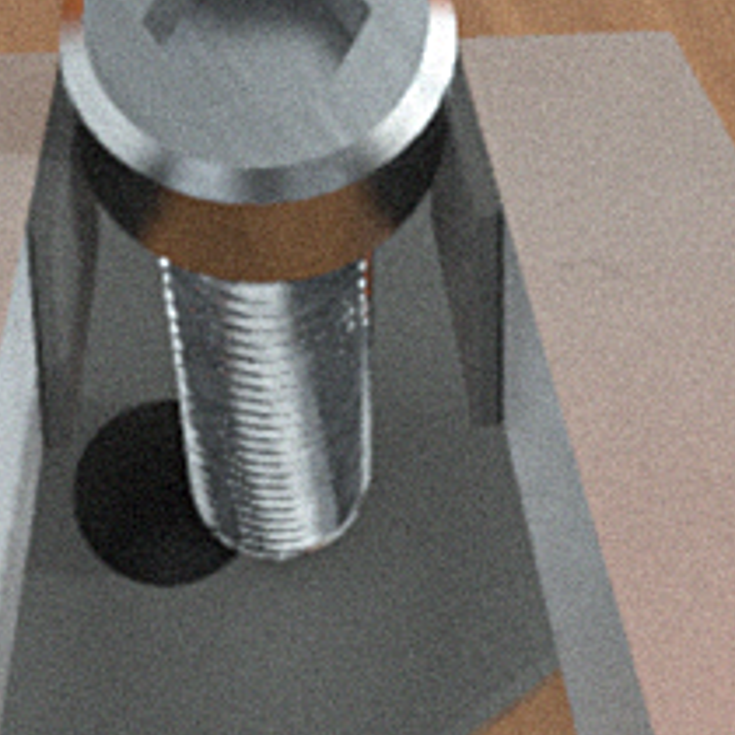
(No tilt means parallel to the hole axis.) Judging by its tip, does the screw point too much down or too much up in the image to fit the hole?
down

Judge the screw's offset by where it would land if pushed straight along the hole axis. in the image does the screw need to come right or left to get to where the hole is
left

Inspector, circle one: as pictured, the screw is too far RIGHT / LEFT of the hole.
Right

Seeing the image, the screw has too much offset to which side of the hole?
The right
